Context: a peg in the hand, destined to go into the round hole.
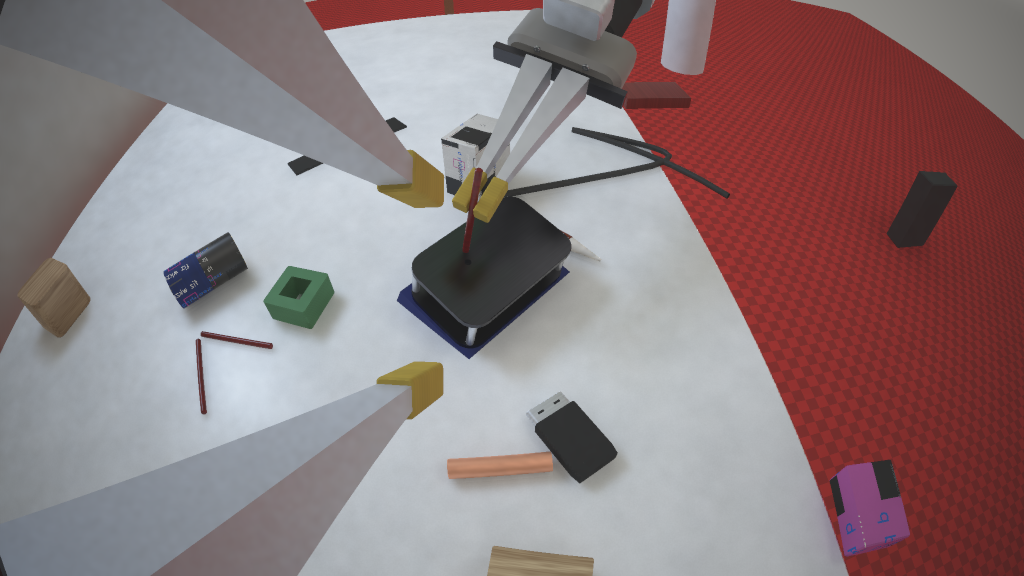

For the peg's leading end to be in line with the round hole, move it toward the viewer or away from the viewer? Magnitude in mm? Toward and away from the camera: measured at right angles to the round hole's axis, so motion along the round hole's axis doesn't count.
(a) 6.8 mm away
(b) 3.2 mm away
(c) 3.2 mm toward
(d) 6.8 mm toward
d
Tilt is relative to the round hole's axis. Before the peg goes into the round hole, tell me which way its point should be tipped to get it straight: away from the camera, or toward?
Away
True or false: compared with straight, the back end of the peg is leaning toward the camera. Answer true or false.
false
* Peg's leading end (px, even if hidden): [465, 251]
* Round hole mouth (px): [467, 262]
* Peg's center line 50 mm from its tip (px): [475, 189]
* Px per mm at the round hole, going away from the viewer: 1.3
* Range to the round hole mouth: 29.9 cm
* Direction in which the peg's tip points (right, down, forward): [-0.18, 0.60, 0.78]
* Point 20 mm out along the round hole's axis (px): [471, 241]
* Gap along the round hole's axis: 1.5 mm
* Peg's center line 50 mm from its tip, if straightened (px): [474, 194]
